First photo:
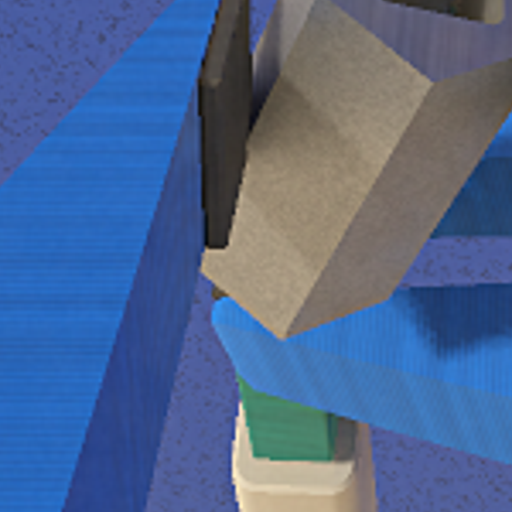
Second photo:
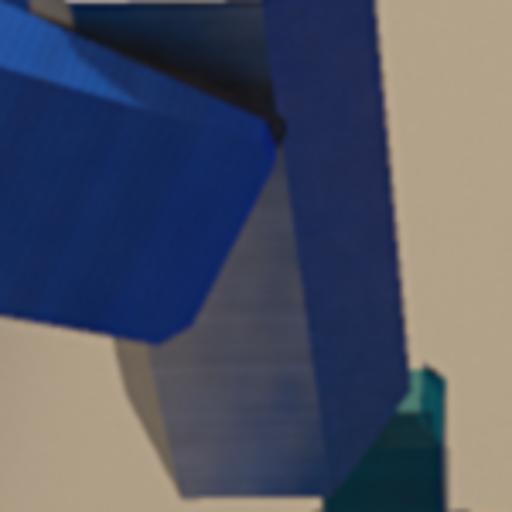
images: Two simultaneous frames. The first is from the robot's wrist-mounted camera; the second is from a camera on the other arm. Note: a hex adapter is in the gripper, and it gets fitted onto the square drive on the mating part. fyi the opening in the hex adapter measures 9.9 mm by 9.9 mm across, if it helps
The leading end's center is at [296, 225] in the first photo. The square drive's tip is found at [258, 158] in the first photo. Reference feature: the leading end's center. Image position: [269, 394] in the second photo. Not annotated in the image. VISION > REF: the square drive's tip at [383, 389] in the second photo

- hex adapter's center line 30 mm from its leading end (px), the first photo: [384, 66]
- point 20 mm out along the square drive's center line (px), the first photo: [240, 42]
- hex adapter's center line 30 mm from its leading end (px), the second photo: [220, 105]
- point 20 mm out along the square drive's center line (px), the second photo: [376, 160]
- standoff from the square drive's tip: 3.0 mm
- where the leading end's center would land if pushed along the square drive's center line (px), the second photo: [270, 428]
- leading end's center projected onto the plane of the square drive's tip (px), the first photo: [298, 241]

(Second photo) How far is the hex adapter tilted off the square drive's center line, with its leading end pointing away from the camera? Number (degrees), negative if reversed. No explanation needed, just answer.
18

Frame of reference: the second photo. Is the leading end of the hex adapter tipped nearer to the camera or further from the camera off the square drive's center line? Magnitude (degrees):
further, 18 degrees

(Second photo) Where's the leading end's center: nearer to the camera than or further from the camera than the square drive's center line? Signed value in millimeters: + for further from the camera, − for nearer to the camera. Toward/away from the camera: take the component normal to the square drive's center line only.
-4.0

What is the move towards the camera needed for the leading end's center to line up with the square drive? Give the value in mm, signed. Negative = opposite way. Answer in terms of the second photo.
-4.0

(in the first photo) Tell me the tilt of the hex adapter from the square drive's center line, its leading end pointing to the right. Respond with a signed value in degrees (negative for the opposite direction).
-17

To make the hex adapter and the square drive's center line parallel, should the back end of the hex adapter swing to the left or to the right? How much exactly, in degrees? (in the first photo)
left, 17 degrees
